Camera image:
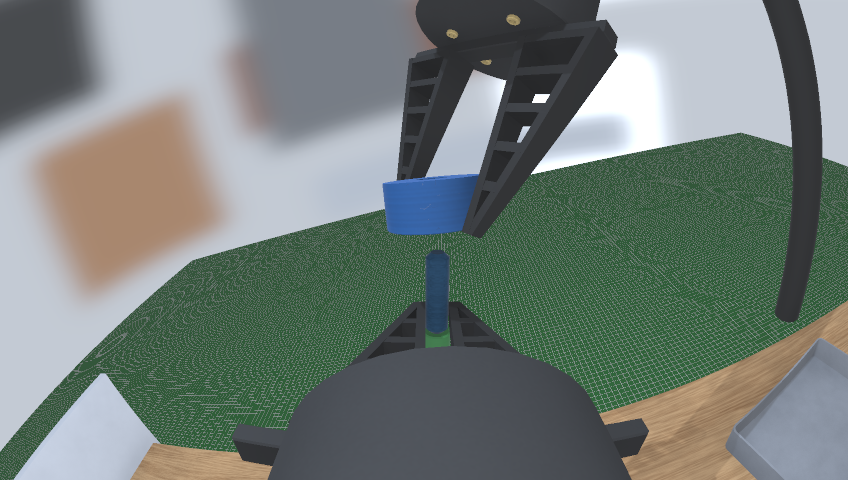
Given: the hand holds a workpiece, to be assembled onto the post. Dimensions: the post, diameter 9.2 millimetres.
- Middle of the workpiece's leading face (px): (436, 225)
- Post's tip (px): (437, 252)
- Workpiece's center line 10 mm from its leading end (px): (433, 198)
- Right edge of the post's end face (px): (444, 252)
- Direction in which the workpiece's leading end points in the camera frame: [0.09, 0.98, 0.19]
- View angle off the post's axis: 70 degrees
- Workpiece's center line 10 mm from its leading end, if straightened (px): (436, 198)
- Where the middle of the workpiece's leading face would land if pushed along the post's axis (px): (435, 250)
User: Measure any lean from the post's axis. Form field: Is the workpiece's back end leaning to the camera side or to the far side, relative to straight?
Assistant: The back end leans 6° to the far side.
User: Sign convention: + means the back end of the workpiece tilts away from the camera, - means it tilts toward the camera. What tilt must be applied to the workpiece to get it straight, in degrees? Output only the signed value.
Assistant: -6
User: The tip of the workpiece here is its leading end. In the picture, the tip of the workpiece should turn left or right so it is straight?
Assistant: left
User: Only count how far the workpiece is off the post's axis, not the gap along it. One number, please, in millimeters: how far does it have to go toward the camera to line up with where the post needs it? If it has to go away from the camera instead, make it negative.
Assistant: +2.0 mm
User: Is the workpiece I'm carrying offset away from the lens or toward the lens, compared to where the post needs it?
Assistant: It's offset away from the lens.
